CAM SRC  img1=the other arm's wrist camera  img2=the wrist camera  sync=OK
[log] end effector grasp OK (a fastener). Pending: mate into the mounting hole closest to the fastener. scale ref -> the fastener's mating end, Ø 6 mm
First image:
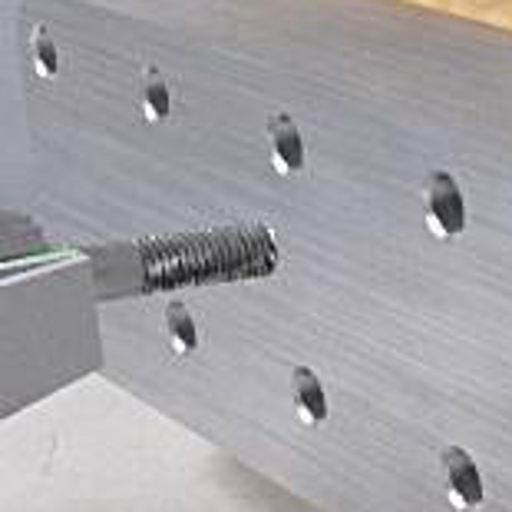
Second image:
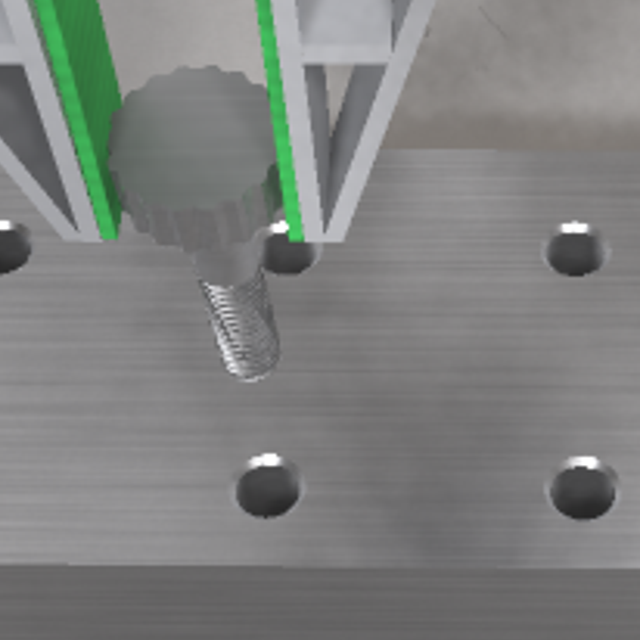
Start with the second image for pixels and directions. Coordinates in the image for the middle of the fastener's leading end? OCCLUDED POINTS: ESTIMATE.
[251, 357]
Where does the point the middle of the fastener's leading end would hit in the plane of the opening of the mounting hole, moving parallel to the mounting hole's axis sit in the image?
[275, 487]
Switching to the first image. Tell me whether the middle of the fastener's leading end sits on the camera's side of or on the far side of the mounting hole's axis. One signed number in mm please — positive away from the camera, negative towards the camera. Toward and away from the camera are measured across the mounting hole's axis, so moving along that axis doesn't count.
1
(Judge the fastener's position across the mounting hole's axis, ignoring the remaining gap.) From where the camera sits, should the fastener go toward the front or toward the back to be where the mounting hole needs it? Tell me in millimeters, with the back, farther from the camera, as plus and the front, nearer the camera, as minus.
-1 mm
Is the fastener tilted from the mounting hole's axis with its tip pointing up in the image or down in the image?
Down
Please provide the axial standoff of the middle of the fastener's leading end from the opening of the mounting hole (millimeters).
22 mm
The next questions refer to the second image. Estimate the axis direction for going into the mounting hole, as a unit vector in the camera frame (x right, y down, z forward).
[0.01, 0.47, 0.88]
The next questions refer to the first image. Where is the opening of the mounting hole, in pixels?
[442, 205]
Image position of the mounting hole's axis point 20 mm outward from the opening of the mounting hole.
[288, 246]
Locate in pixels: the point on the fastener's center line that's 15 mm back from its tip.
[134, 267]
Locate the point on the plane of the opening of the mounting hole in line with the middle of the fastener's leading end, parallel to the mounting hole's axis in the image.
[438, 204]
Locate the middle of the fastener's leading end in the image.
[265, 248]
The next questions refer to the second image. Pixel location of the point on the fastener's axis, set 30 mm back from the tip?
[198, 149]
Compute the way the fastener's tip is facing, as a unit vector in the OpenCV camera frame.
[0.03, 0.37, 0.93]
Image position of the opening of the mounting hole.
[267, 487]
